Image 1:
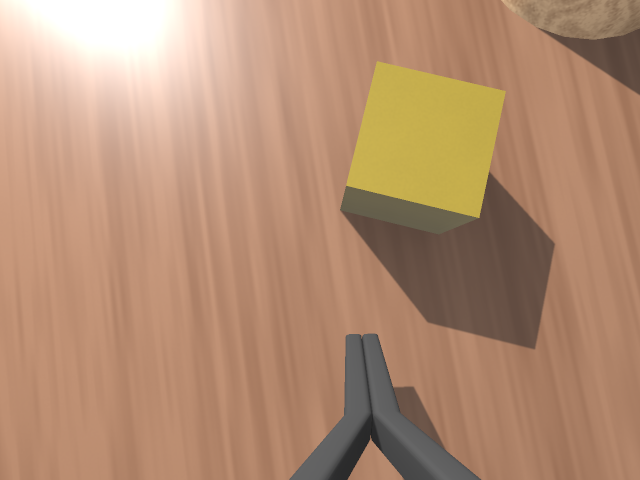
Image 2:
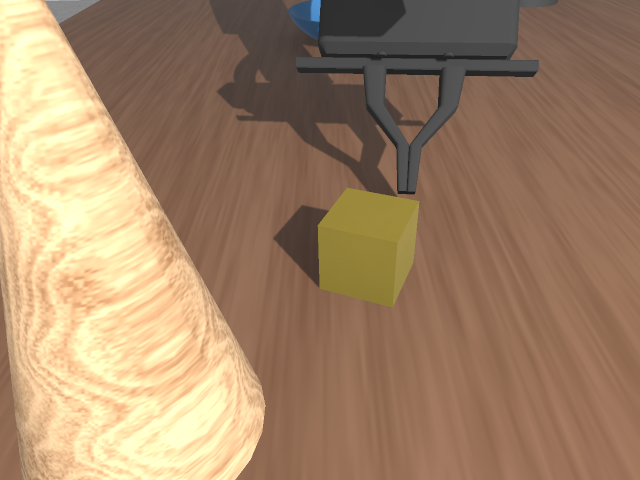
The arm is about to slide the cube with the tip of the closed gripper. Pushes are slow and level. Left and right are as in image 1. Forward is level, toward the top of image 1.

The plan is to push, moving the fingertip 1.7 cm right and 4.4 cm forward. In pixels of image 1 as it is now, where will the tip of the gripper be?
[414, 199]

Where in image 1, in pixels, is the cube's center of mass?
[411, 158]

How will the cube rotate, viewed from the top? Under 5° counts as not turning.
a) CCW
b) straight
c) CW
a
